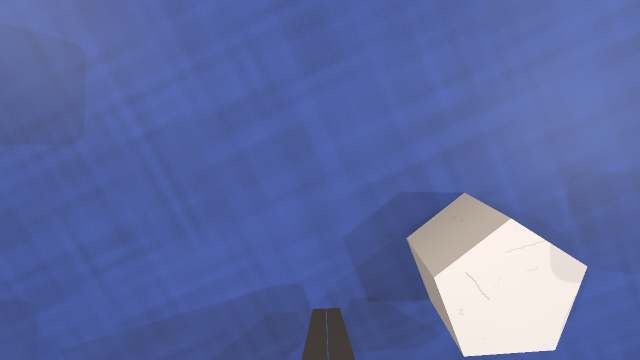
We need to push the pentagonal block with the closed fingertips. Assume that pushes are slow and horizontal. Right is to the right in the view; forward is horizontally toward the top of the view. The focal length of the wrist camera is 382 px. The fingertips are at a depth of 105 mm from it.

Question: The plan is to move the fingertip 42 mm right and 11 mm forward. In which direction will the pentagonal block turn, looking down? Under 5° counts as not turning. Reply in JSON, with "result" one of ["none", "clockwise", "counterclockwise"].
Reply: {"result": "counterclockwise"}

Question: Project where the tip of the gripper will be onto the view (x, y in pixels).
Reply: [481, 288]

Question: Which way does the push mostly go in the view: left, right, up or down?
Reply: right

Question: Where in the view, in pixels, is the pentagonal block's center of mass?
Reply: [484, 270]
